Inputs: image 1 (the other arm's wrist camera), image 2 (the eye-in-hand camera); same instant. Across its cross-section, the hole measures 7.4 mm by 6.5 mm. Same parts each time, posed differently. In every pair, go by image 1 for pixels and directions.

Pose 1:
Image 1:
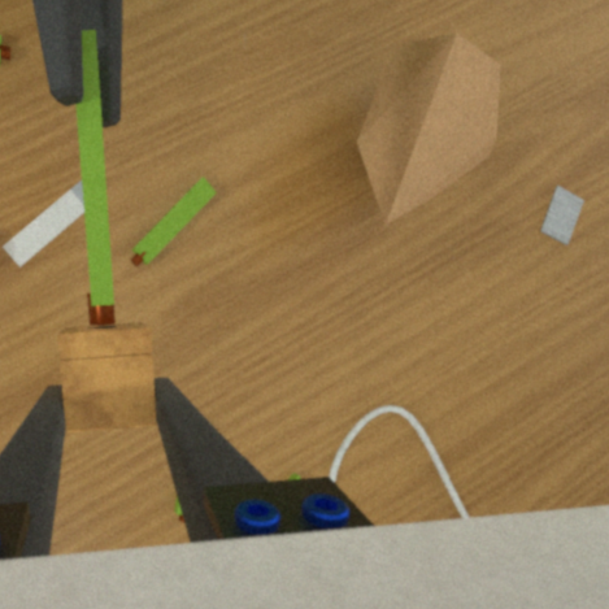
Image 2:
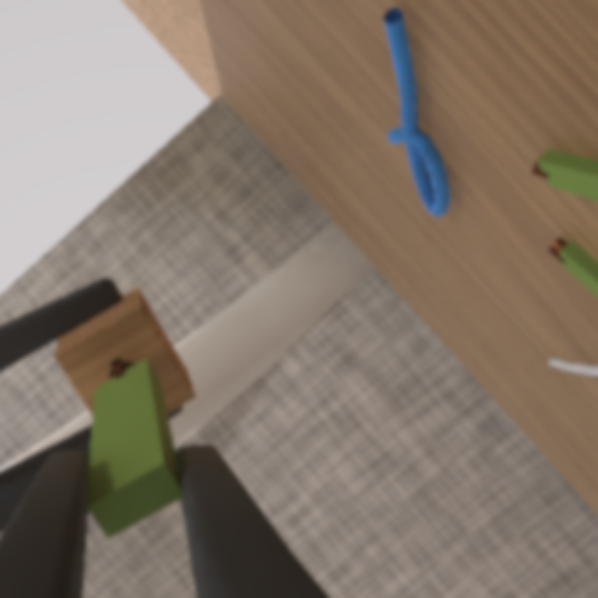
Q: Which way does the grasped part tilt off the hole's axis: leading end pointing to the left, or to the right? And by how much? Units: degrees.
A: 0 degrees

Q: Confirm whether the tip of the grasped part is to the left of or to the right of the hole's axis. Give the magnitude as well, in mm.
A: 0 mm

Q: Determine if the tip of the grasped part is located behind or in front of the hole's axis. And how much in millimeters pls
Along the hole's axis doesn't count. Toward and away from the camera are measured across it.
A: 0 mm

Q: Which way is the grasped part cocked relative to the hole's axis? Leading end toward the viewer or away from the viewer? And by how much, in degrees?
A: 0 degrees
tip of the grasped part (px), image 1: x=104, y=324
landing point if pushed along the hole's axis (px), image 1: x=104, y=327

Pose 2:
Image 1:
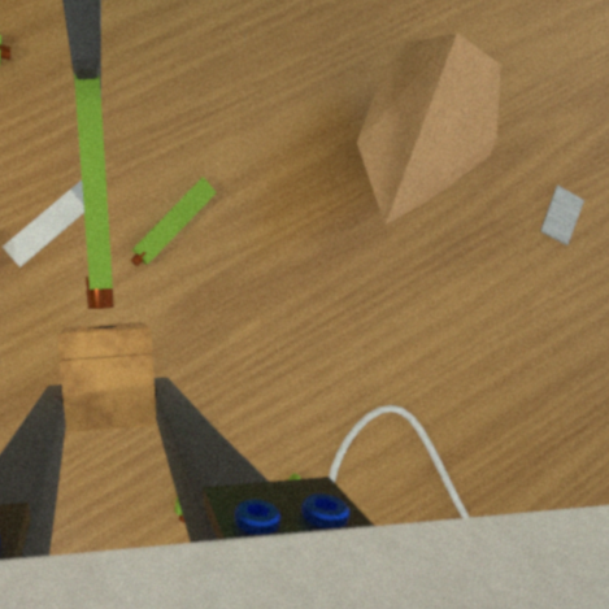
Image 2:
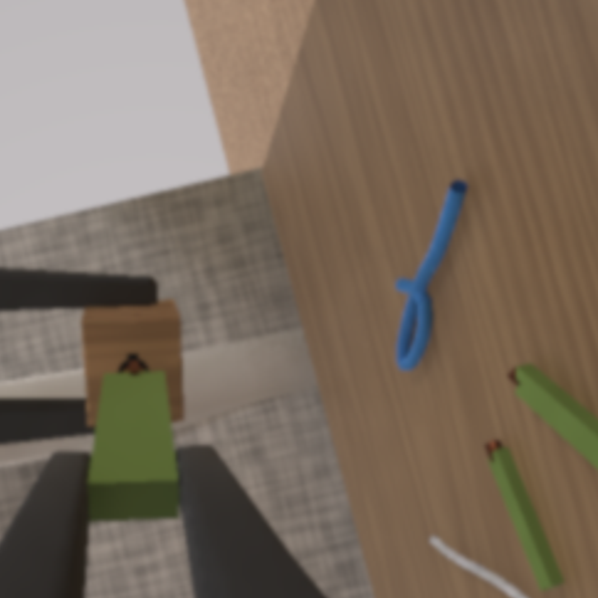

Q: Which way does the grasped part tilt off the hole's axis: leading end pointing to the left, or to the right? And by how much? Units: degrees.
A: 0 degrees

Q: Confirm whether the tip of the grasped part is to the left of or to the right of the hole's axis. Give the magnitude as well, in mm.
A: 0 mm

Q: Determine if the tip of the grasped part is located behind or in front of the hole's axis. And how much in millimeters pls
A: 0 mm

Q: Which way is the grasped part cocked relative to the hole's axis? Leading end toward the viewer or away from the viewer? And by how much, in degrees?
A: away, 1 degree
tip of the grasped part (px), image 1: x=102, y=308
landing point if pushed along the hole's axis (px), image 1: x=104, y=327
